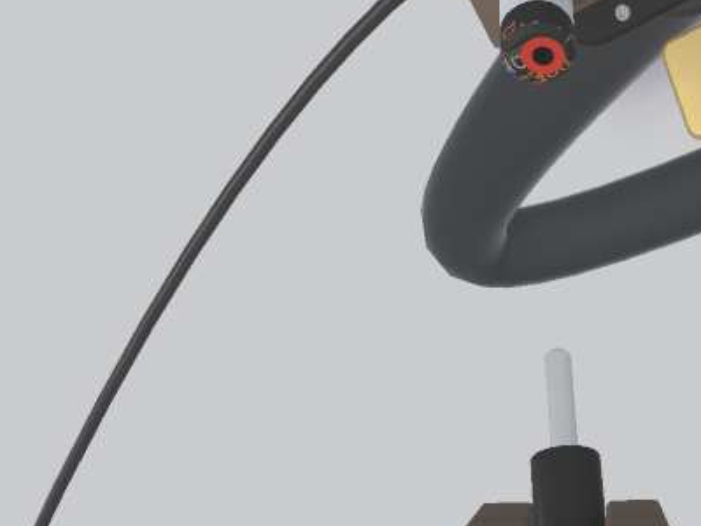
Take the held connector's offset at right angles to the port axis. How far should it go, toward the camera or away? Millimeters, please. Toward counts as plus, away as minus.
-2.2 mm
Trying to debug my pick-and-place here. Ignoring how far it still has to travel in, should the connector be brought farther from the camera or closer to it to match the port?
Farther
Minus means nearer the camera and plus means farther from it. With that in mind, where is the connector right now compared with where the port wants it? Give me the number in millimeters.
-2.2 mm
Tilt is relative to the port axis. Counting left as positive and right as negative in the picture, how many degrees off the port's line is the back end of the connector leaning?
-2°
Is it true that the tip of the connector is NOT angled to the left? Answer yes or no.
no
